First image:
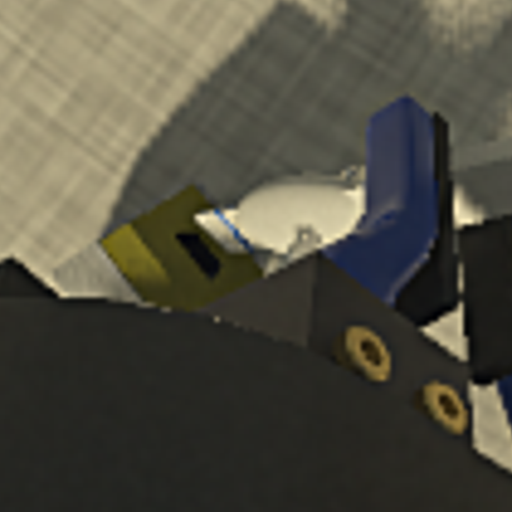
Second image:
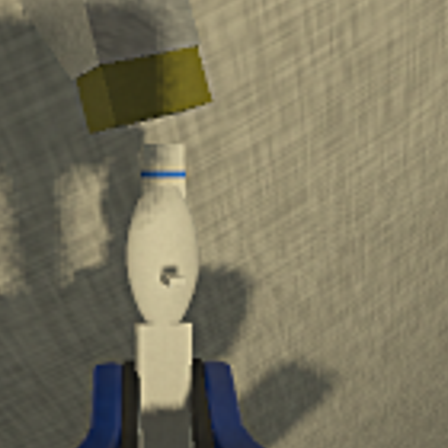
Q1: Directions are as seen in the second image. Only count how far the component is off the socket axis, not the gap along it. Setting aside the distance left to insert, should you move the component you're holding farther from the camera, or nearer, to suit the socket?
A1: Nearer

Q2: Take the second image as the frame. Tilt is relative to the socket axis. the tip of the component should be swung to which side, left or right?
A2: left

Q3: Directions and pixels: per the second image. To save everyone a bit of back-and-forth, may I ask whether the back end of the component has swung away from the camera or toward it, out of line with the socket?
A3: Toward

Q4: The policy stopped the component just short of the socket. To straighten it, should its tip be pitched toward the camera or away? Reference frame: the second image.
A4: Its tip should be pitched toward the camera.

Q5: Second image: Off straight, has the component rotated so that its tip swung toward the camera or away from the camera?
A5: Away from the camera

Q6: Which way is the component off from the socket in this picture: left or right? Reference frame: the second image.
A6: right
